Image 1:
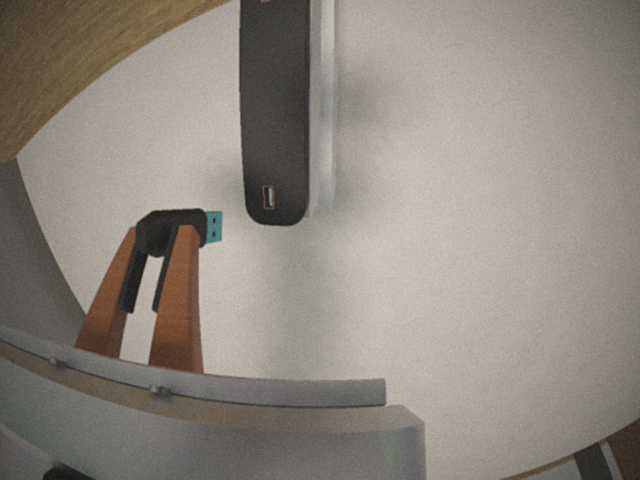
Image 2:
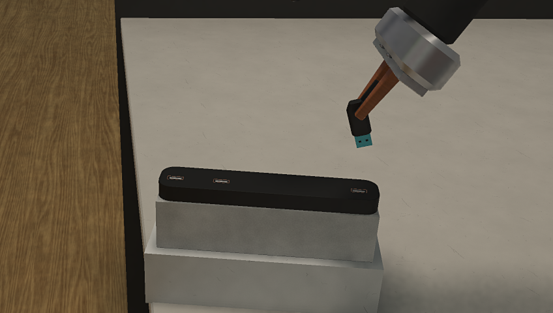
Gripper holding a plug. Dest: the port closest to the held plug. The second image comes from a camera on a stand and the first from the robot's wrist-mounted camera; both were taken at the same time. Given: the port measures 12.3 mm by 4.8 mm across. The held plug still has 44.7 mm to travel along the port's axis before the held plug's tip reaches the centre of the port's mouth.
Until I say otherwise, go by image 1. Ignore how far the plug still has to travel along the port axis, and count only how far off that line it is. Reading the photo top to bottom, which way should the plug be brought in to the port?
Toward the bottom
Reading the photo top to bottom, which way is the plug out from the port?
Toward the top
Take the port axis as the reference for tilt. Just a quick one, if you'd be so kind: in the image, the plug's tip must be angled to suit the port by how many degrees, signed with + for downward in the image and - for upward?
-18°
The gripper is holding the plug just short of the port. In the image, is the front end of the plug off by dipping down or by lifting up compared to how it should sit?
down
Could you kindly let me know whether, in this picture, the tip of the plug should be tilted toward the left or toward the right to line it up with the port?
The tip should be tilted toward the left.
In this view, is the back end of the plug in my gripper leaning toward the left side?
Yes
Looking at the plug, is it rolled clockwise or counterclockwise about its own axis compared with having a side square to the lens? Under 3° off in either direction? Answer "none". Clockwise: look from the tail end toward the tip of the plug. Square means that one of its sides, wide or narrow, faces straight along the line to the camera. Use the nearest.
Clockwise
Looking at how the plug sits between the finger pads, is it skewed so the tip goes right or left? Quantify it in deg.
Right, 17°
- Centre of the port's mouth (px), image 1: (268, 197)
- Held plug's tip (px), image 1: (218, 225)
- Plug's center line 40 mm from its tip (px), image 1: (141, 236)
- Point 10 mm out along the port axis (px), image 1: (263, 203)
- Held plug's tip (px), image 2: (364, 145)
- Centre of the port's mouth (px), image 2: (359, 190)
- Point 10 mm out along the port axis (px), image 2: (360, 179)
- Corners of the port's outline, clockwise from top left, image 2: (351, 188), (366, 189), (366, 192), (351, 191)
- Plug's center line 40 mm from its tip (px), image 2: (355, 102)
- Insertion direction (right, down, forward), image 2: [-0.07, 0.89, 0.44]
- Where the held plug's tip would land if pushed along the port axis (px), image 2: (357, 196)
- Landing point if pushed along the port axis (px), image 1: (252, 193)
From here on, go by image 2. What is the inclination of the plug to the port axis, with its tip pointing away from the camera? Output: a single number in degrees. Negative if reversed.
14
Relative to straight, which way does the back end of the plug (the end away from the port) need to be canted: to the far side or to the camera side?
Far side
